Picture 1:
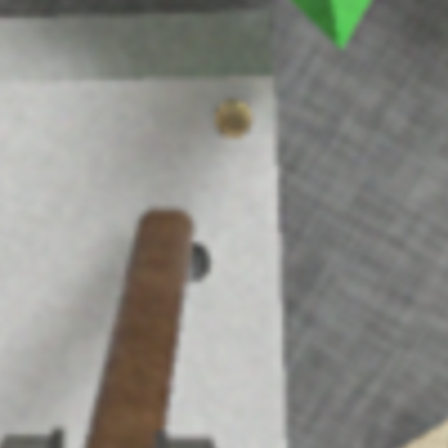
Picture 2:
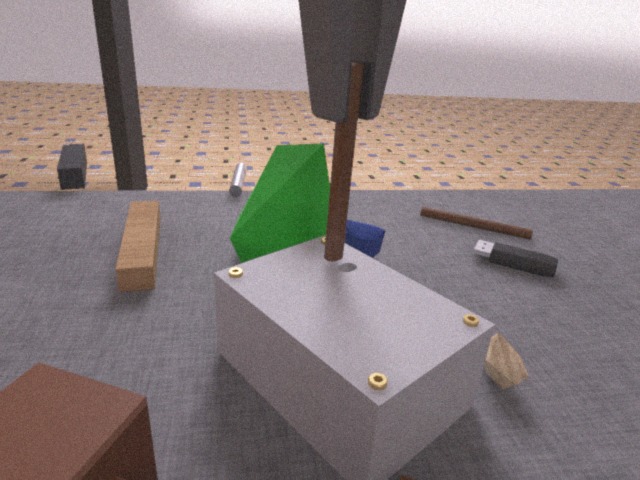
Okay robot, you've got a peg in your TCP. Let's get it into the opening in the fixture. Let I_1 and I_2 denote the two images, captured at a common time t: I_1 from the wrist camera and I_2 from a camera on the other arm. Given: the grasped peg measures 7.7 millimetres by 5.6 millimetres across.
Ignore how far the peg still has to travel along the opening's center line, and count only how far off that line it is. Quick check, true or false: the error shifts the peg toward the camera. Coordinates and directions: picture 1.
True
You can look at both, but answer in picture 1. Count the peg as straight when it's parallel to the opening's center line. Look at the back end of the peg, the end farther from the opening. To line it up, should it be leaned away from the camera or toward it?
Toward it
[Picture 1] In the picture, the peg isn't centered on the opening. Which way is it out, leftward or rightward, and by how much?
Leftward, 2.7 mm
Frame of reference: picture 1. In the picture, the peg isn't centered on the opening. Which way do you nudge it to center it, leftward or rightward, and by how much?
Rightward, 2.7 mm
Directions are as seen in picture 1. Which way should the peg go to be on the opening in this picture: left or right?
right
